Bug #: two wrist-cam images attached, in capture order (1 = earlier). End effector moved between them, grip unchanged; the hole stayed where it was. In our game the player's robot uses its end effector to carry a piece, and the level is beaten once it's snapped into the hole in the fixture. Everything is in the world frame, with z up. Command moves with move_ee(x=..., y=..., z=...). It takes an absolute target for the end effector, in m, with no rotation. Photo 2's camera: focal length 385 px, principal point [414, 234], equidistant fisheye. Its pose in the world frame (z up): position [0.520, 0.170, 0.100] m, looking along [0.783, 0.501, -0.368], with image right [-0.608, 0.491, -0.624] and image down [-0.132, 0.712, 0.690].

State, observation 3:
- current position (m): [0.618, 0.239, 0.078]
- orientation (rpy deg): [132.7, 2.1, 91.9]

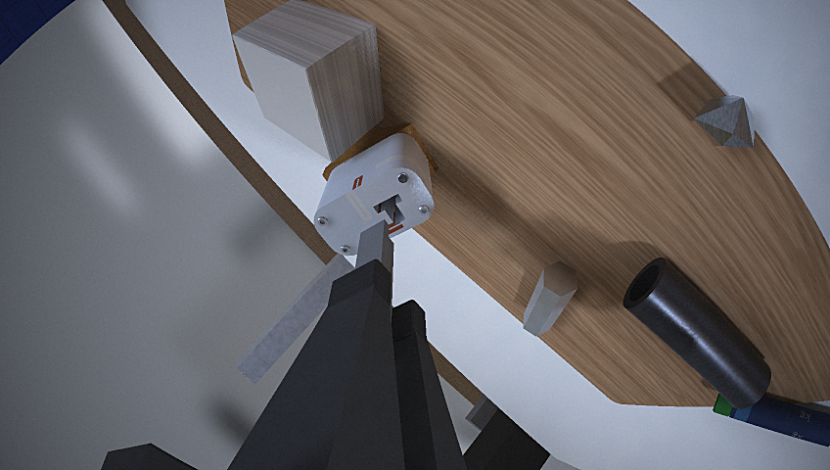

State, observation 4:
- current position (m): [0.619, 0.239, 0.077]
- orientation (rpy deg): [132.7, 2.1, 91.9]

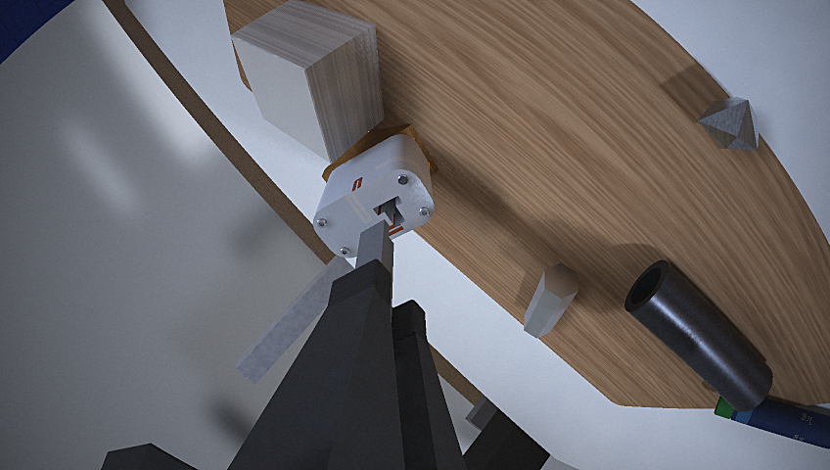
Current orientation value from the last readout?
[132.7, 2.1, 91.9]

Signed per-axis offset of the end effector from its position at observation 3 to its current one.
[0.001, 0.000, -0.001]
